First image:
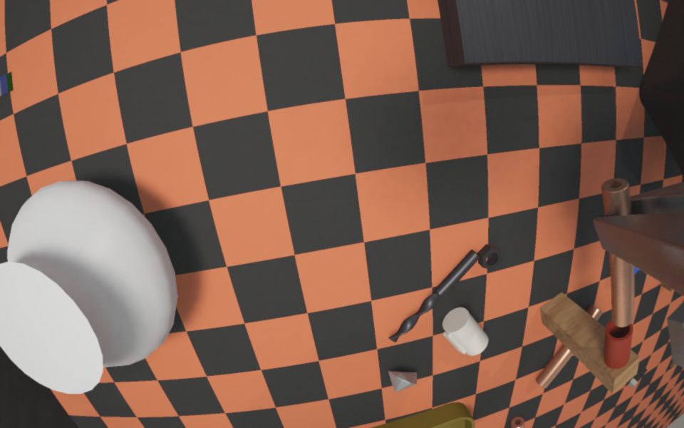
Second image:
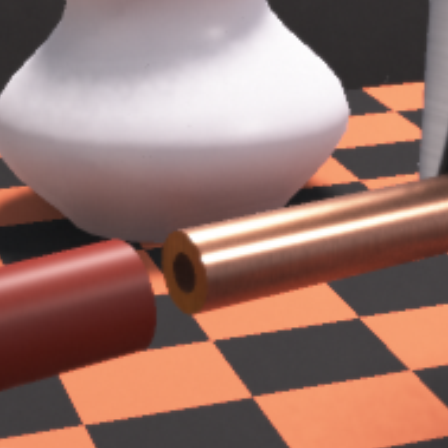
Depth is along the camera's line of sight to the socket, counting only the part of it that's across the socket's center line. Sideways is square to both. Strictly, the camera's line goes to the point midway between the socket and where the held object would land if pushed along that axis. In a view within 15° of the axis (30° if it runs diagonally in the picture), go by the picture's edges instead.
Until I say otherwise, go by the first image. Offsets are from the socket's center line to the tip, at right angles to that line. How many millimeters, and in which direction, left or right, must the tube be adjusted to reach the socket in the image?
1.6 mm, left
